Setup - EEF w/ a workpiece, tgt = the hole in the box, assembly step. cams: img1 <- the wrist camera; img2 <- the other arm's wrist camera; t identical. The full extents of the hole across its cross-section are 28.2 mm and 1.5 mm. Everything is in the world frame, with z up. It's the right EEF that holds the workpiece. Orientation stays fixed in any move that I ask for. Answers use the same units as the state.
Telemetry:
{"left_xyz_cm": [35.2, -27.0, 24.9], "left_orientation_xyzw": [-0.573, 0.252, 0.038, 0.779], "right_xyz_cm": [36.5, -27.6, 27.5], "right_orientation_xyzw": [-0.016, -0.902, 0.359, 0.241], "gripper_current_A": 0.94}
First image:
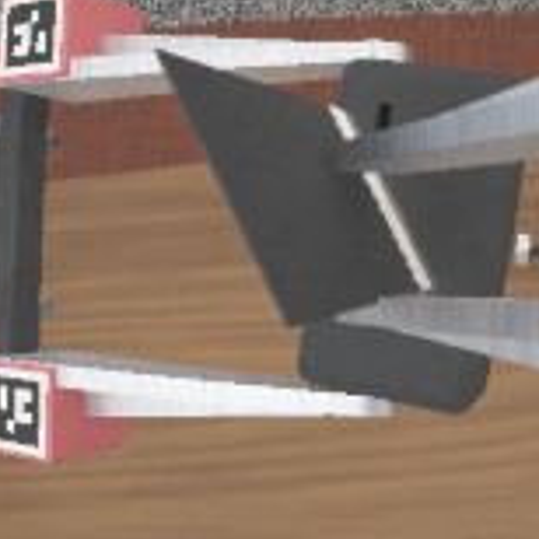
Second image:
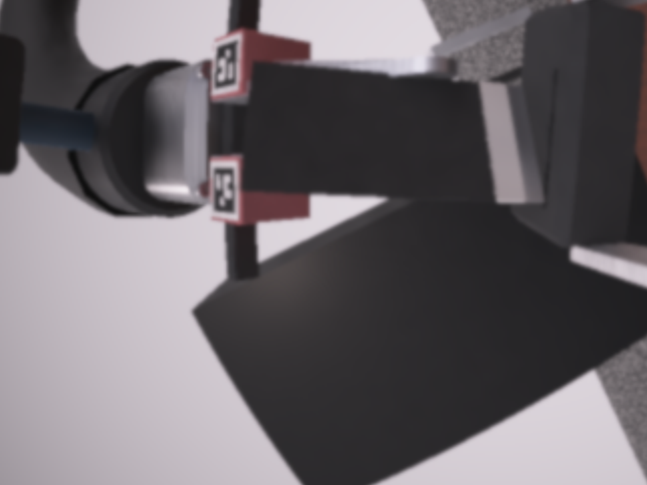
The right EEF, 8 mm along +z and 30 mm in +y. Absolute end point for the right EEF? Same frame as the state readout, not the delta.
[36.5, -24.6, 28.3]
